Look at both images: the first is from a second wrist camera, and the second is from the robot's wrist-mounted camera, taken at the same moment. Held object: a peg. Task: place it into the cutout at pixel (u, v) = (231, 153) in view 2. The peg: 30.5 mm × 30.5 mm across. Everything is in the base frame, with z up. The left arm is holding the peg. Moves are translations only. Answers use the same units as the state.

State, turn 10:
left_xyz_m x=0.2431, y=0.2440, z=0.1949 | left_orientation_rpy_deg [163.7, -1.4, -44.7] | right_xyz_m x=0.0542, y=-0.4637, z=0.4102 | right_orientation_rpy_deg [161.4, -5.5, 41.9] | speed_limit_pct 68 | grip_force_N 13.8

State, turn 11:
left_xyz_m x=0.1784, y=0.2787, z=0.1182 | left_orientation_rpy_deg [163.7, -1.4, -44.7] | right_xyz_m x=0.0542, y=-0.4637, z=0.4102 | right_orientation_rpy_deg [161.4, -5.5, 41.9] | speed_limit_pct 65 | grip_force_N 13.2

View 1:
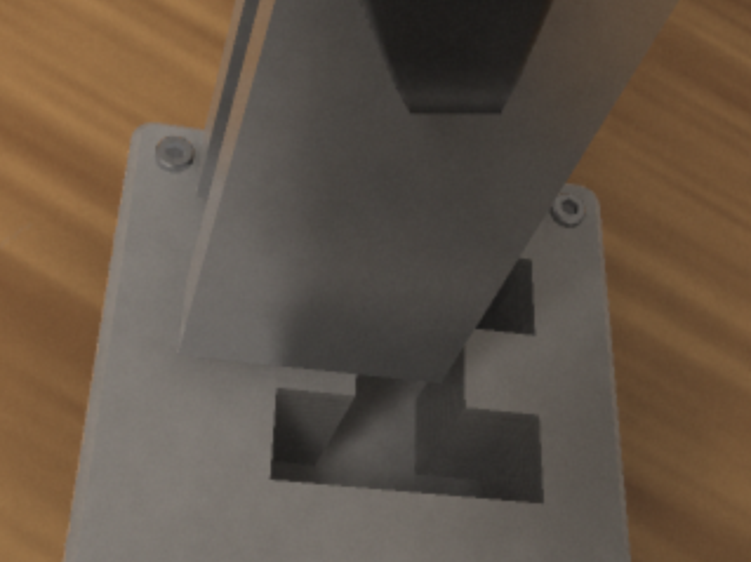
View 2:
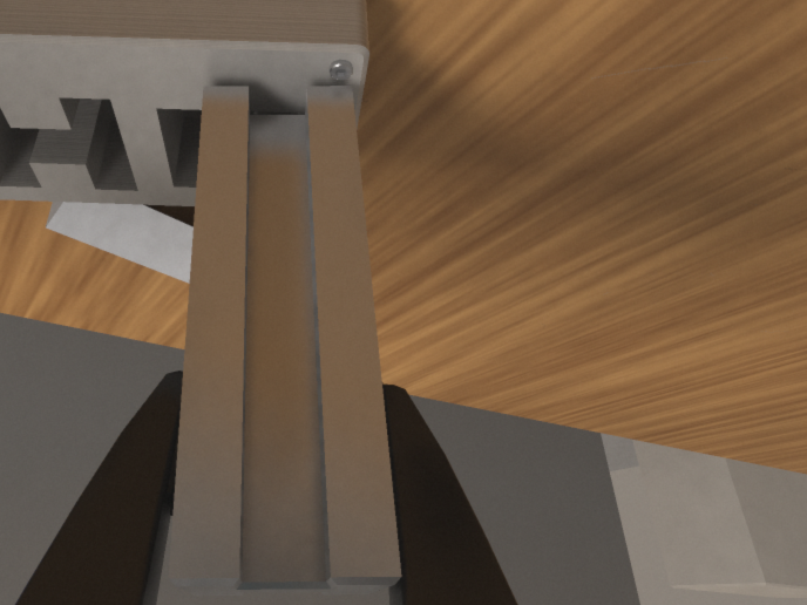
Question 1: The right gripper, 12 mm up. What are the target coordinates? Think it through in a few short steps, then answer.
Now at x=0.0542, y=-0.4637, z=0.4102
Move by x=0.0000, y=0.0000, z=0.0120
x: 0.0542 + 0.0000 = 0.0542
y: -0.4637 + 0.0000 = -0.4637
z: 0.4102 + 0.0120 = 0.4222
So: x=0.0542, y=-0.4637, z=0.4222
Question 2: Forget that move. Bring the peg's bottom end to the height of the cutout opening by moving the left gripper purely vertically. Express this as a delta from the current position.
x=0.0000, y=0.0000, z=-0.0019
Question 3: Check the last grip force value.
13.2 N
